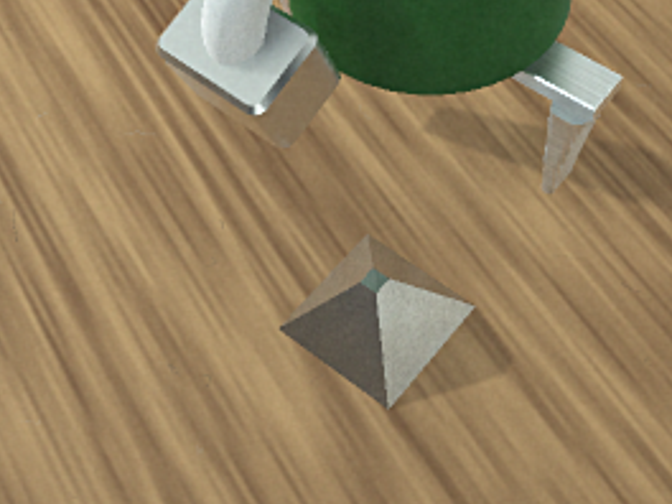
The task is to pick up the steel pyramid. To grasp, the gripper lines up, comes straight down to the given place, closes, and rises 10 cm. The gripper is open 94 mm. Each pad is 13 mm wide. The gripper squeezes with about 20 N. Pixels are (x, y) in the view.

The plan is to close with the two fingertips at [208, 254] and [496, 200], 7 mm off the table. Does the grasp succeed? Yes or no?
No
